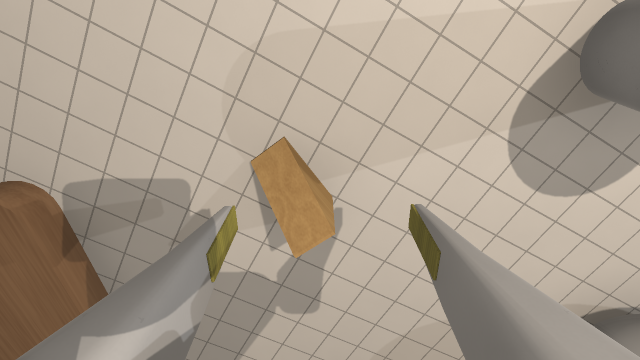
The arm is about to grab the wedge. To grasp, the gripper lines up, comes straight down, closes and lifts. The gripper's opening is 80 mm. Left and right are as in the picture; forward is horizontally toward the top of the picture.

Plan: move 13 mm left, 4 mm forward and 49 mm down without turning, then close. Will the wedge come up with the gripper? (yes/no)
no

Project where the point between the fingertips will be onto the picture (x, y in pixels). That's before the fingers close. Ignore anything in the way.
[300, 169]

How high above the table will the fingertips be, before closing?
29 mm

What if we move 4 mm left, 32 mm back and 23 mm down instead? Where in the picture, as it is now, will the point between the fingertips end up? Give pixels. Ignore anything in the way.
[314, 244]

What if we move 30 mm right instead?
[387, 216]

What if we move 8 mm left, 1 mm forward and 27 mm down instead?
[308, 189]

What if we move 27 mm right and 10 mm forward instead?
[381, 196]

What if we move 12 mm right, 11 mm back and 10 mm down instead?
[346, 225]

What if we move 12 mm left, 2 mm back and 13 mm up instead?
[294, 236]
